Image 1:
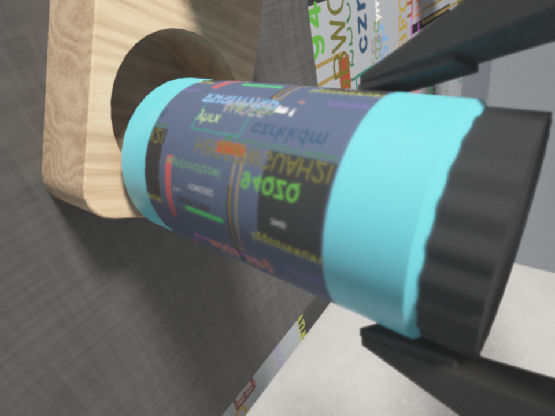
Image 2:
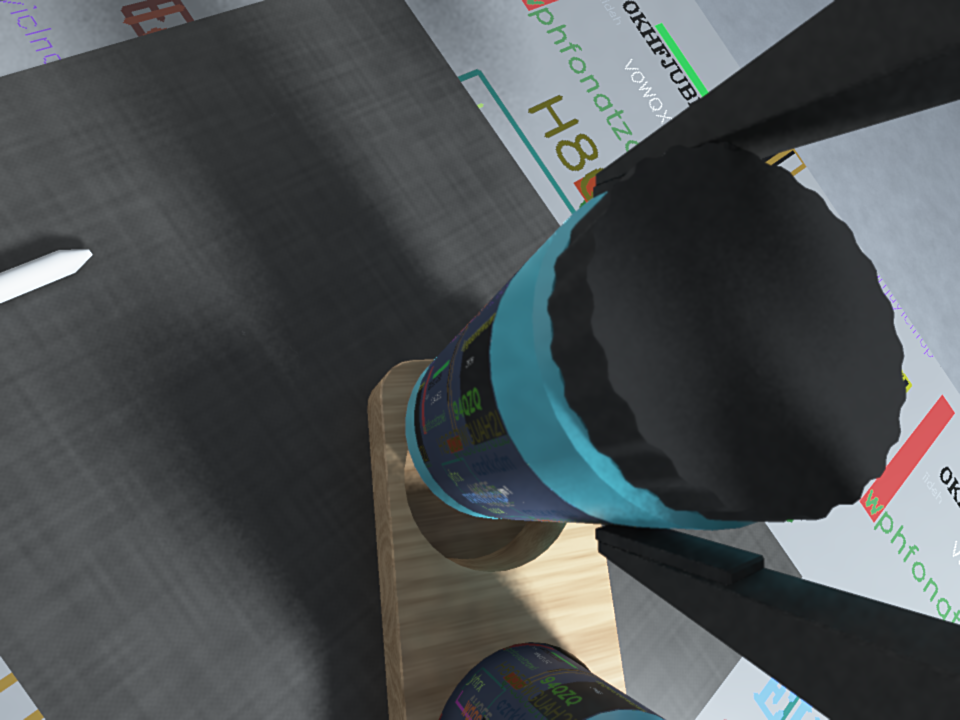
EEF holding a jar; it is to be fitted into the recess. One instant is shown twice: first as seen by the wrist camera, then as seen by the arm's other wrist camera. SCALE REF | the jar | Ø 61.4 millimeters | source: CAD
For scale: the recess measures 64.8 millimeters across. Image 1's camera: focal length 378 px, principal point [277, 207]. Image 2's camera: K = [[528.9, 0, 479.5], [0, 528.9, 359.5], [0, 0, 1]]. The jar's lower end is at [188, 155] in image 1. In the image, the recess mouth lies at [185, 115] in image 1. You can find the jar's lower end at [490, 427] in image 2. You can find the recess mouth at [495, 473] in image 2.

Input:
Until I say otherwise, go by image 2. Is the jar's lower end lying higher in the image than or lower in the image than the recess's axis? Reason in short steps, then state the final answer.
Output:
Leading end at [490, 427], recess at [495, 473]
Gap along the axis ≈ 2.8 mm
Pushed straight in, it lands at [487, 427]
Its miss has a component of 46.7 px up in the image
Scale that way ≈ 2.86 px/mm
Offset = 46.7 / 2.86 = 16.3 mm
=> higher

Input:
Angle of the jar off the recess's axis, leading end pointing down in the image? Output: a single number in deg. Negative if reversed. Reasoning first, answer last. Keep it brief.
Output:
Leading end at [490, 427]
50 mm back along its center line: [554, 401]
If it were straight, that would be at [555, 408]
The difference has a component of 7.7 px up in the image
At about 3.78 px/mm, that's 7.7 / 3.78 = 2.0 mm
Its tail end leans asin(2.0 / 50) = 2° that way, so its leading end points down in the image
=> 2
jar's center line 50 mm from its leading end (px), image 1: [283, 180]
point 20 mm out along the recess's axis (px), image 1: [219, 118]
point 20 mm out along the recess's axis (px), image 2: [517, 472]
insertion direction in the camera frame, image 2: [-0.32, 0.21, 0.92]
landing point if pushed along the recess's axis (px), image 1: [183, 155]
